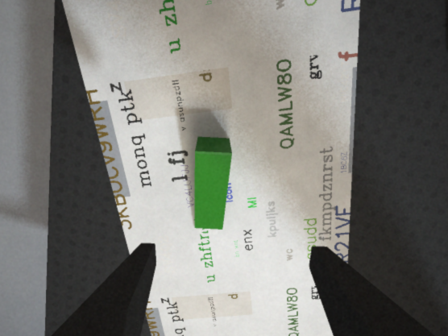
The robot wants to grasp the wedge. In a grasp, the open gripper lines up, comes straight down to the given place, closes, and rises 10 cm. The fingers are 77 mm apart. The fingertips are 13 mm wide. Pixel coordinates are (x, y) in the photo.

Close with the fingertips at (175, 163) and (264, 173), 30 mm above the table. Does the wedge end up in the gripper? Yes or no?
Yes
